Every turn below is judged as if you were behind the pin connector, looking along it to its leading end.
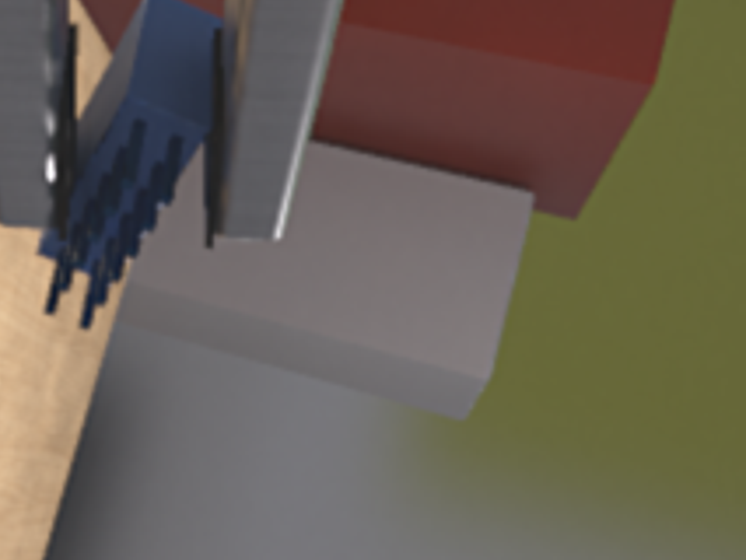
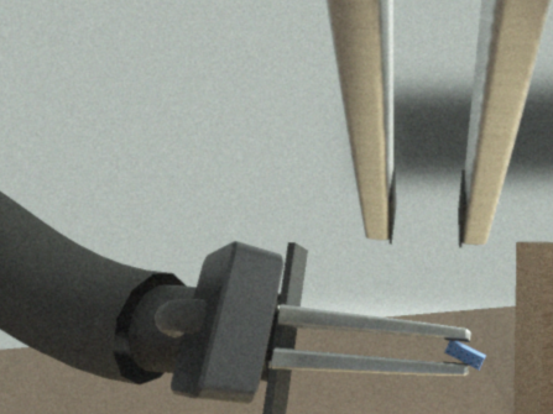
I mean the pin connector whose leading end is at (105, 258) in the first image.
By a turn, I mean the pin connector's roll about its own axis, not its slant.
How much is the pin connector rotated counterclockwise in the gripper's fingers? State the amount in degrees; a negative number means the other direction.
22
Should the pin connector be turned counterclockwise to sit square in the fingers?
No
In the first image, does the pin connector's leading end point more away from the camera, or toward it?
Toward
